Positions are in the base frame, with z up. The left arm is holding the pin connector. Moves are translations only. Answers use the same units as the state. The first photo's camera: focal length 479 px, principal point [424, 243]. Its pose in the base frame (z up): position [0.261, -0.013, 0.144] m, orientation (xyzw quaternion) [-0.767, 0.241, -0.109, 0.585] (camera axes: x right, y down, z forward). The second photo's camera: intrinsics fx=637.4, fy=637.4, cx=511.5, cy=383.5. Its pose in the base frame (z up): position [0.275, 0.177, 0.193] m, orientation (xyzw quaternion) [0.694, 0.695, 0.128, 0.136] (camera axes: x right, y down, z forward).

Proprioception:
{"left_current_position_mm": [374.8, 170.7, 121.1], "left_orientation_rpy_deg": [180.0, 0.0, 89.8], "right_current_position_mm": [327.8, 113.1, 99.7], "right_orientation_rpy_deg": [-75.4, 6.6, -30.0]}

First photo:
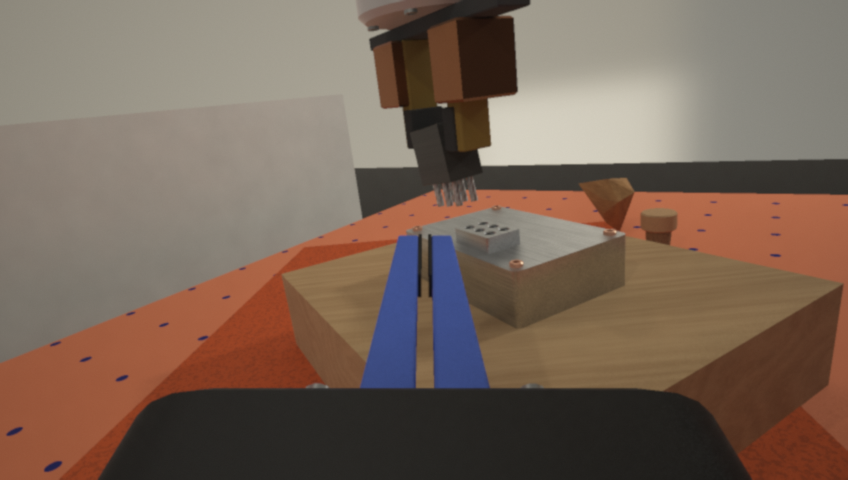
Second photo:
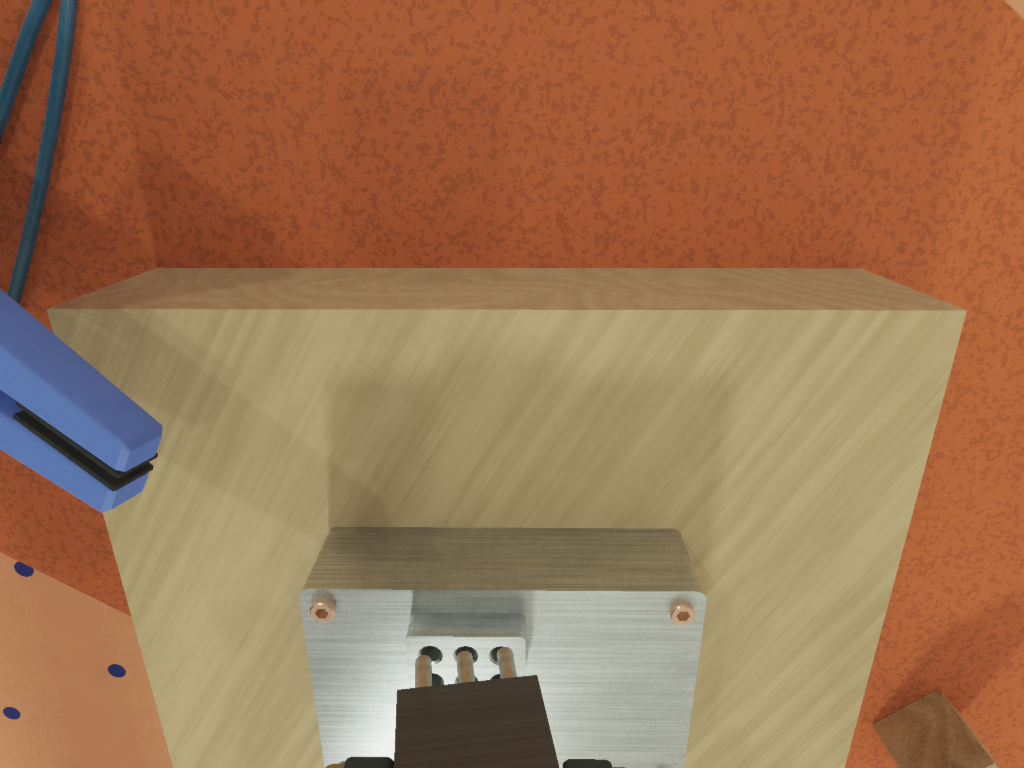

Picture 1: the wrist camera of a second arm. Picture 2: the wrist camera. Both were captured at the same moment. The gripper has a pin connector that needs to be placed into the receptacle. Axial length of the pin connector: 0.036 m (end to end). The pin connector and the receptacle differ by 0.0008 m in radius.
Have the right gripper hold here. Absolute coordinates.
[327.8, 113.1, 99.7]
